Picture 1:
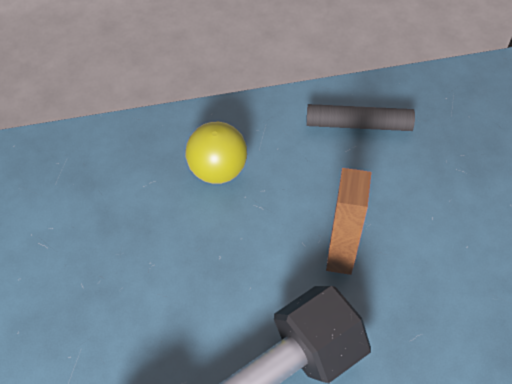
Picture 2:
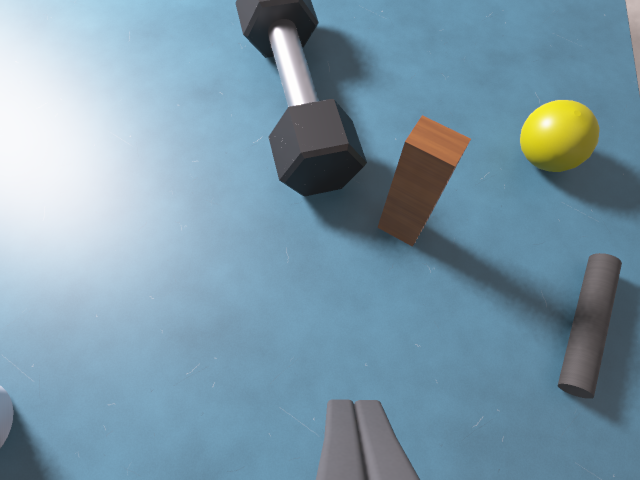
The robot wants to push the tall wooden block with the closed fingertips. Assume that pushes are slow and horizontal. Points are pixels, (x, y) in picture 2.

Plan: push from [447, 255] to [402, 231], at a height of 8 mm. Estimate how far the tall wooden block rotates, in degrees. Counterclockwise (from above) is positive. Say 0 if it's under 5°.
-36
